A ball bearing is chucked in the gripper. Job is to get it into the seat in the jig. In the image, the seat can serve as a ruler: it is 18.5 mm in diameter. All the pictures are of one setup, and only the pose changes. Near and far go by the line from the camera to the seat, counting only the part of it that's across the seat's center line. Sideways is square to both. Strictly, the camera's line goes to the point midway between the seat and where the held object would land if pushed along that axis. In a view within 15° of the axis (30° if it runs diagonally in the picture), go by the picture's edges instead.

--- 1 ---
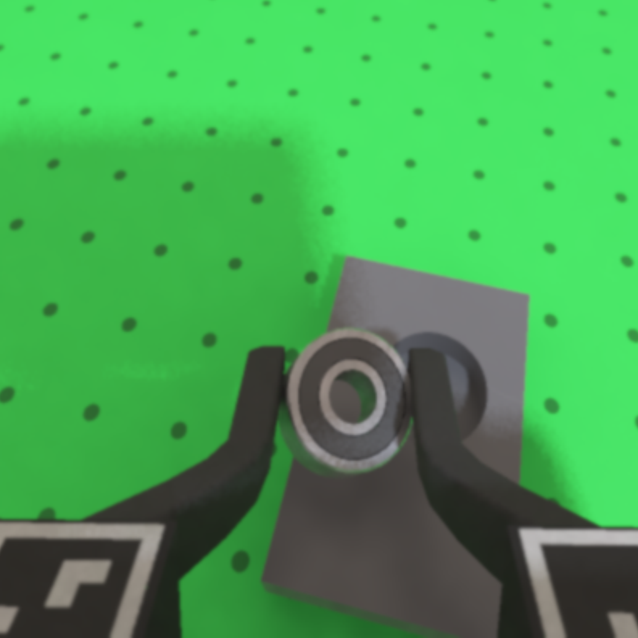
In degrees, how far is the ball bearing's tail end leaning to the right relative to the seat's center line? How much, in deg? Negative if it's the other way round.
16
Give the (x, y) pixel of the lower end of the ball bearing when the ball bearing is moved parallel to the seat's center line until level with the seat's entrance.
[338, 437]

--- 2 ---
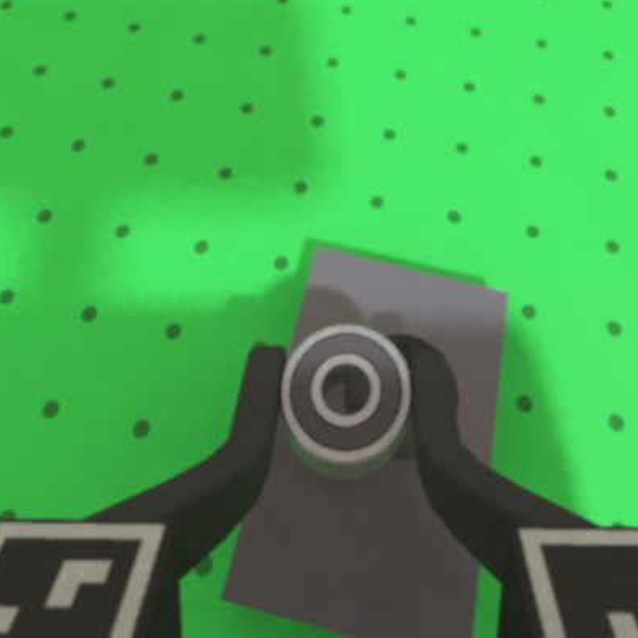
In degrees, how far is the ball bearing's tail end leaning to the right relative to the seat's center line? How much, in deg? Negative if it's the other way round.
-1
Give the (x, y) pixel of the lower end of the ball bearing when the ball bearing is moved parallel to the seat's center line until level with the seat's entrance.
[344, 420]

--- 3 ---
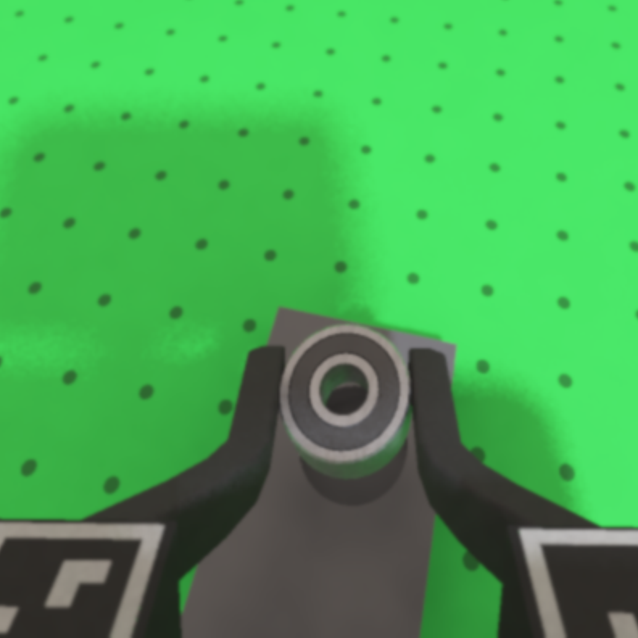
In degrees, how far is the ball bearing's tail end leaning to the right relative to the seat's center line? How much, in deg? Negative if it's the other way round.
-4
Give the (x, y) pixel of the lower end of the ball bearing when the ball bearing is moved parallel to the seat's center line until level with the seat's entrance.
[352, 455]

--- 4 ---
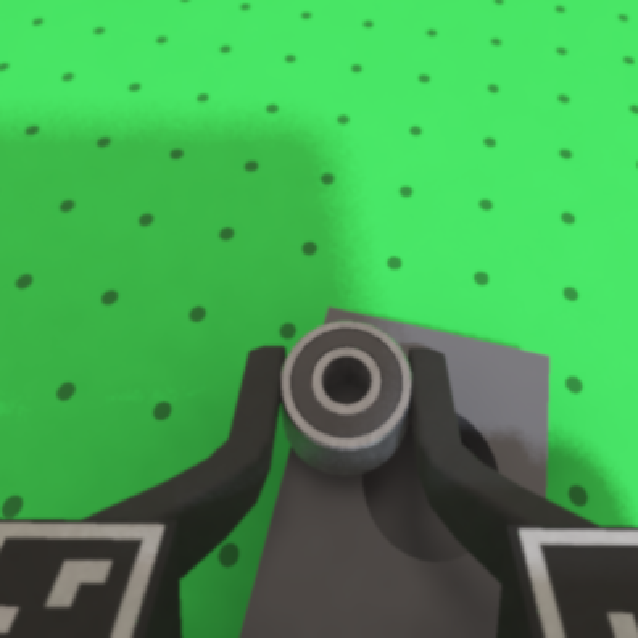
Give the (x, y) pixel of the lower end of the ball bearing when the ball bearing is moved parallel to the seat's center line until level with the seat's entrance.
[345, 410]

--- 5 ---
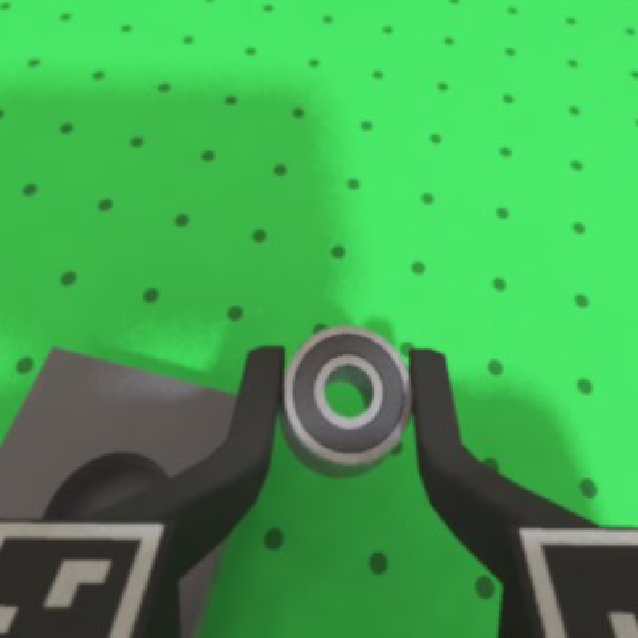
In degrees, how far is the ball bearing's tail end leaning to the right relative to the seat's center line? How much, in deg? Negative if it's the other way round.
5
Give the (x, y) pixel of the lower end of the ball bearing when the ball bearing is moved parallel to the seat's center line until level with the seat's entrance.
[338, 425]

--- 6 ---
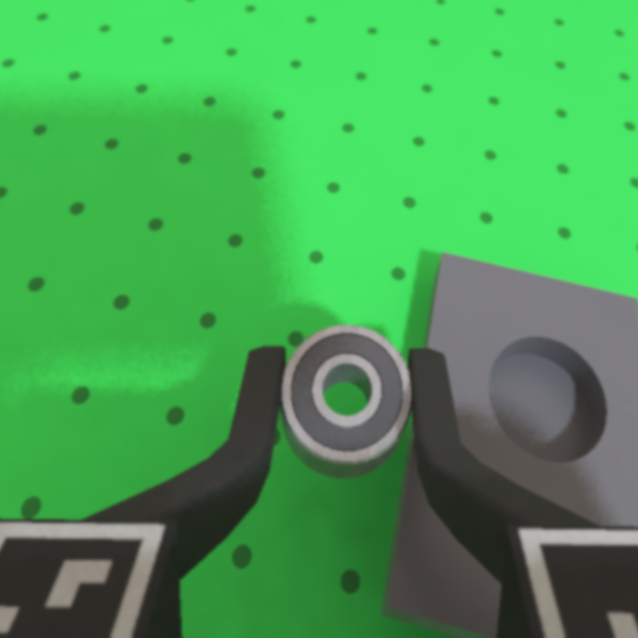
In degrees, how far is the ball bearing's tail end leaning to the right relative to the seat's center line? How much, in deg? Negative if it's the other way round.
0
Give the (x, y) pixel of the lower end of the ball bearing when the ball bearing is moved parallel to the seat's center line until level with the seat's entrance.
[341, 420]

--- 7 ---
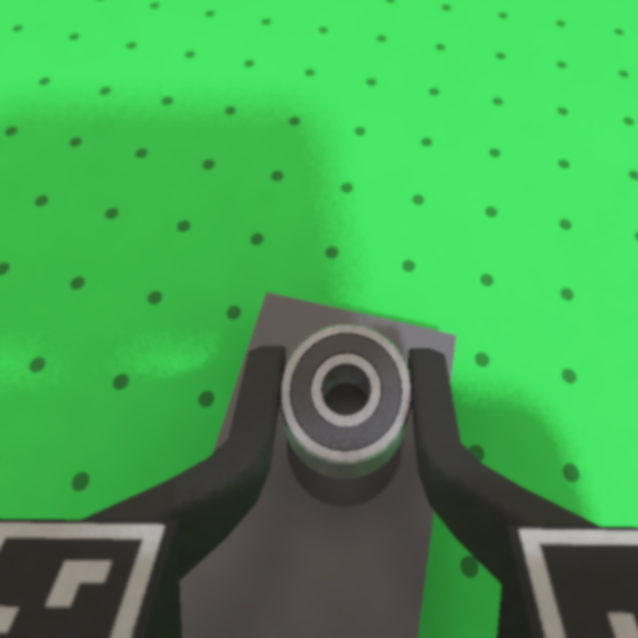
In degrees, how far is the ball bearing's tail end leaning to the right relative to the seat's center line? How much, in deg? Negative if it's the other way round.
0
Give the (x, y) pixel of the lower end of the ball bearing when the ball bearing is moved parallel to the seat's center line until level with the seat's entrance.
[344, 437]

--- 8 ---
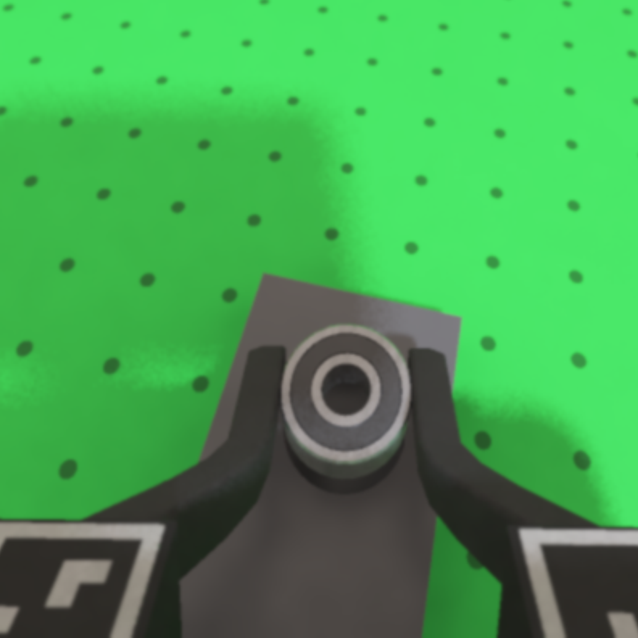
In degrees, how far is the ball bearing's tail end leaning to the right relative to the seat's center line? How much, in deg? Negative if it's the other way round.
0
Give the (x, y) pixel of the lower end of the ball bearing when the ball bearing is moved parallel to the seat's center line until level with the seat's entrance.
[345, 423]
